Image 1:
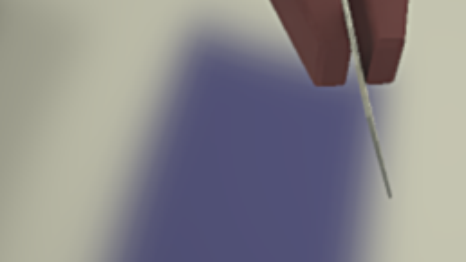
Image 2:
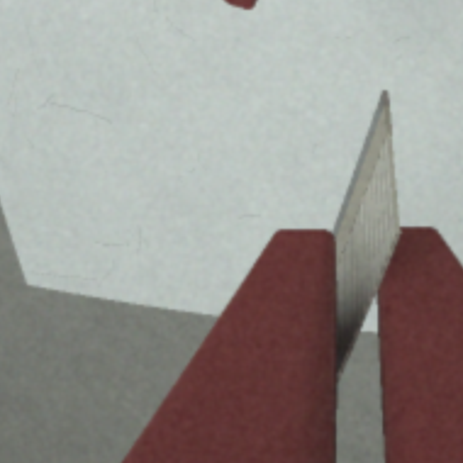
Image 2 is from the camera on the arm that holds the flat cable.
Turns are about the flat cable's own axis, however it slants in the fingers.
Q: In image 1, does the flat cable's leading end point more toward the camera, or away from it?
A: Toward

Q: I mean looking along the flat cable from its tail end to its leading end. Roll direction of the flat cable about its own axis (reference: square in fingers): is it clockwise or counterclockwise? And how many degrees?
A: Clockwise, 18°

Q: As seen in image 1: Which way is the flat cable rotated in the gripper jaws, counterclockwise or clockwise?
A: Counterclockwise

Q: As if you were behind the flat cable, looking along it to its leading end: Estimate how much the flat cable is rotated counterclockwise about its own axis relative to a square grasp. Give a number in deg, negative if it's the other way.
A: -18
